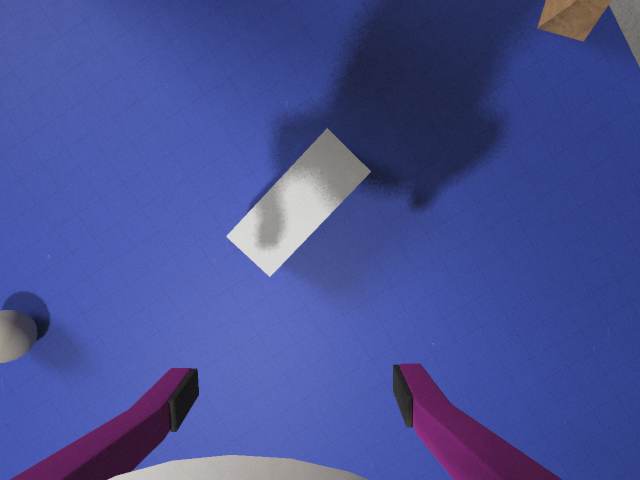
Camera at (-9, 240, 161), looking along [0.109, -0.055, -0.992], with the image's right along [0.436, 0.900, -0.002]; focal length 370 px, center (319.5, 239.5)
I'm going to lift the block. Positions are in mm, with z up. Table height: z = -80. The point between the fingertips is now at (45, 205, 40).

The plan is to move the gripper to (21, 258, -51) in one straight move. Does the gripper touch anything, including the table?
Yes.

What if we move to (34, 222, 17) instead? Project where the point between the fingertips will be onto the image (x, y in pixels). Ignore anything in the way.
(325, 309)

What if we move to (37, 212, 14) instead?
(305, 324)
